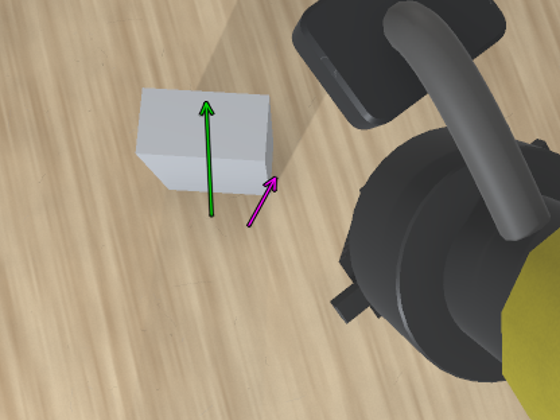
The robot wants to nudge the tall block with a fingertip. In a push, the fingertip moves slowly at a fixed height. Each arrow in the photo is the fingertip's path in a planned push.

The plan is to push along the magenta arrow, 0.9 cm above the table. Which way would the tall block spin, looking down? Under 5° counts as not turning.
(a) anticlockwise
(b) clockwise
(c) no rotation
a
